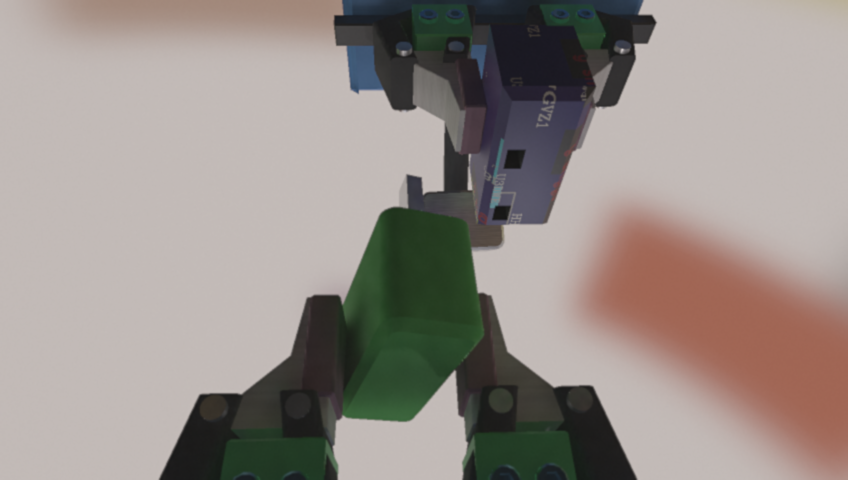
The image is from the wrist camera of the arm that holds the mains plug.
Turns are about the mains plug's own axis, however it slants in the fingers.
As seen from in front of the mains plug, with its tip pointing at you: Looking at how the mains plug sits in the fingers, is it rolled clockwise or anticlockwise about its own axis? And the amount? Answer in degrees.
Anticlockwise, 17.0 degrees

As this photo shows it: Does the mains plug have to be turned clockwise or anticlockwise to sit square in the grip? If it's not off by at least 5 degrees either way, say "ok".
Anticlockwise

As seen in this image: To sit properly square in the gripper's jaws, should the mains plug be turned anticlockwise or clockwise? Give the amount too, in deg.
Anticlockwise, 17.0 degrees

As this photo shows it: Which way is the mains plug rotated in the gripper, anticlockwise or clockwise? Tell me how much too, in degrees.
Clockwise, 17.0 degrees
